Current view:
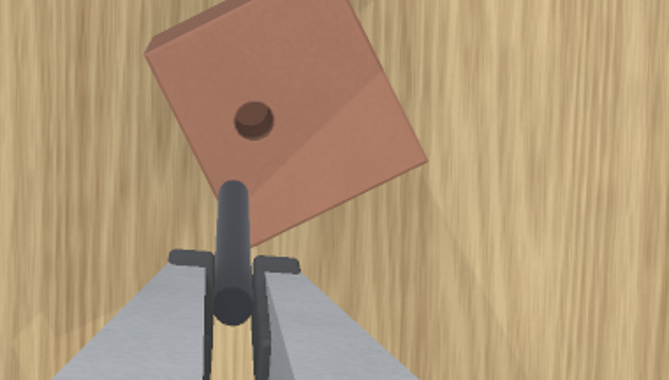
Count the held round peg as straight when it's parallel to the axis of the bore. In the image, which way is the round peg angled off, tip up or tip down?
Tip up
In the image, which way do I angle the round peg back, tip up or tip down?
Tip down
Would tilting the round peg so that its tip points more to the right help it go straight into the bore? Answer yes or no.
no
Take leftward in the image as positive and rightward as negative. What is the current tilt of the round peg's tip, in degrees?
-2°
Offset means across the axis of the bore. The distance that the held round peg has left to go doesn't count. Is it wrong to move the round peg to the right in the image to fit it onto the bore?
No
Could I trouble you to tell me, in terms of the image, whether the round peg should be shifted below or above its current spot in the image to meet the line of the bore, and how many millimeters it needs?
Above, 10 mm
